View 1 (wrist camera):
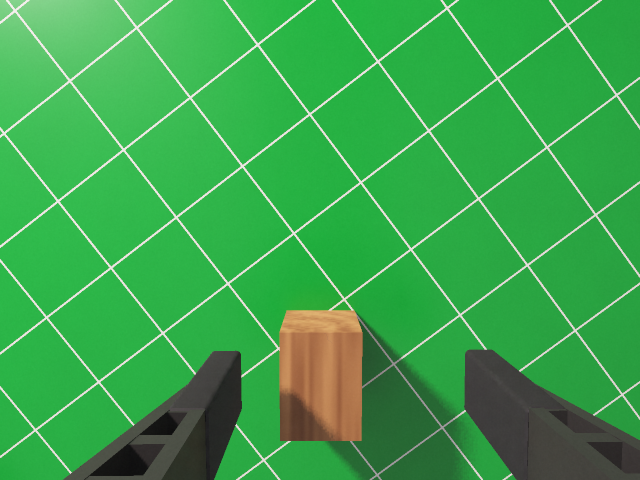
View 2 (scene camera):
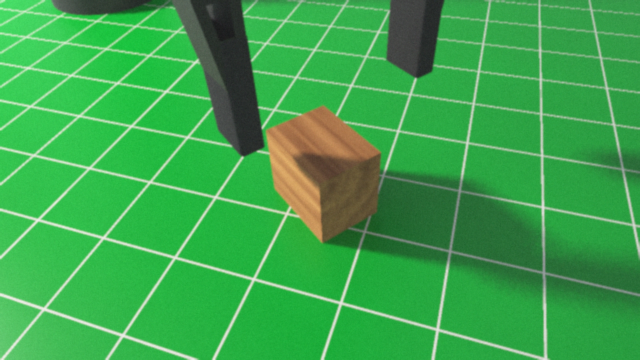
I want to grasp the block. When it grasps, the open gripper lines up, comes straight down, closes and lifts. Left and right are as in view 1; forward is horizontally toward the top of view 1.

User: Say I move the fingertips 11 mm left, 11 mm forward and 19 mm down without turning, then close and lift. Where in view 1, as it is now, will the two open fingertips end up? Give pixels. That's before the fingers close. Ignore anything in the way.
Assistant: (219, 327) and (415, 327)

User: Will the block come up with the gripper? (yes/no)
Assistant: yes

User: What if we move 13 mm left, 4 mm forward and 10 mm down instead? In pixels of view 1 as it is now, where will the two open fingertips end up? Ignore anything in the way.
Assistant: (207, 358) and (415, 357)
